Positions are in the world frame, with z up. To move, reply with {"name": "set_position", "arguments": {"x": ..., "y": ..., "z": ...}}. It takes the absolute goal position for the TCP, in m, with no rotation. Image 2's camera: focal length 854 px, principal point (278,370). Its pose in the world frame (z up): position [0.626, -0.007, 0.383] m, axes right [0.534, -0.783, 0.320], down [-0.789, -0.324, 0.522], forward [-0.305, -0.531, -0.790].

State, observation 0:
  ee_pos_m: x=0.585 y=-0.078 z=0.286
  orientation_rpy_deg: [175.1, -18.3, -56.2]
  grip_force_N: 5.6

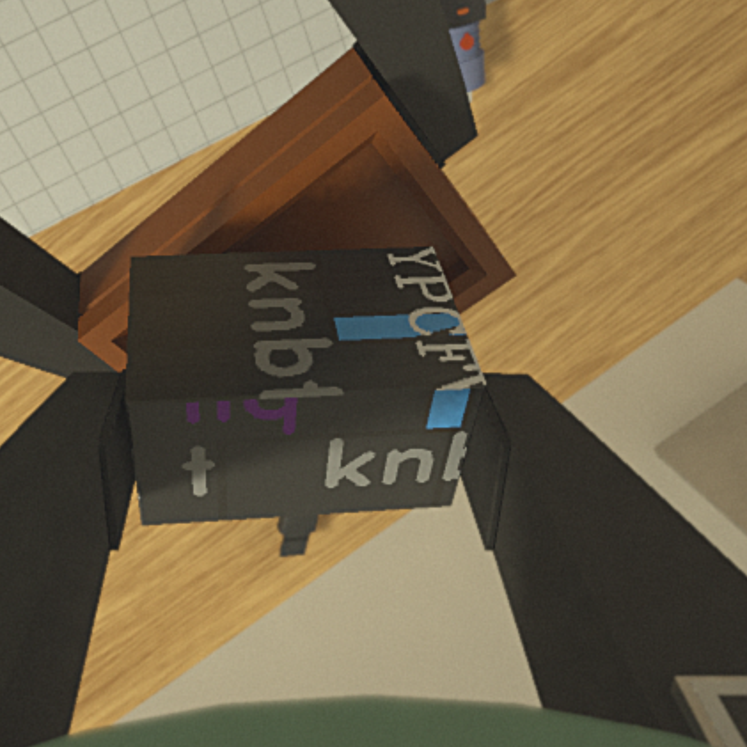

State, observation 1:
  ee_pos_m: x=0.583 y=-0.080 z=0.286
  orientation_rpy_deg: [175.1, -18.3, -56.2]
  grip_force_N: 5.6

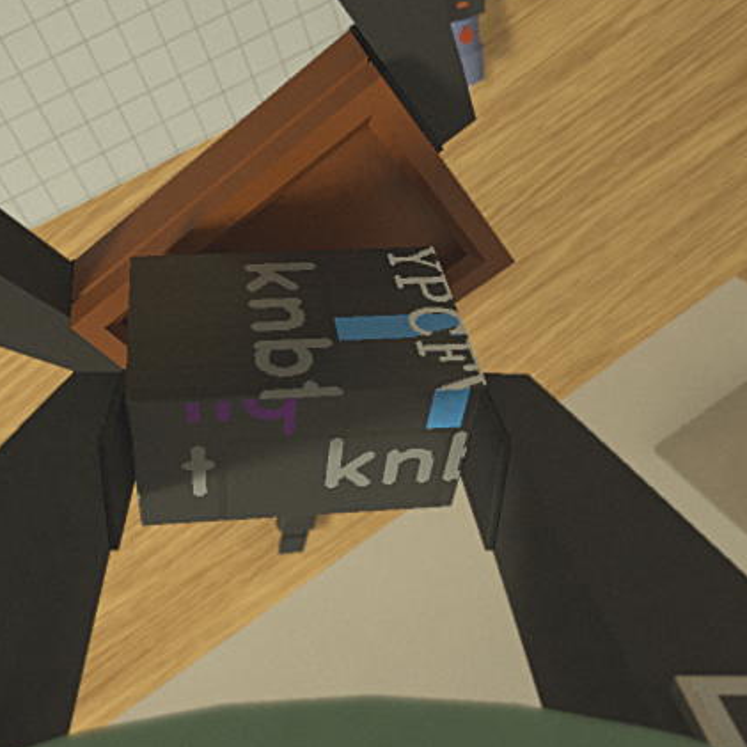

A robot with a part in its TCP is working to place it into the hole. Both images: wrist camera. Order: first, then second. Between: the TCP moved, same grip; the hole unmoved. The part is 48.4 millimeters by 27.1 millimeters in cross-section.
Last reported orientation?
[175.1, -18.3, -56.2]
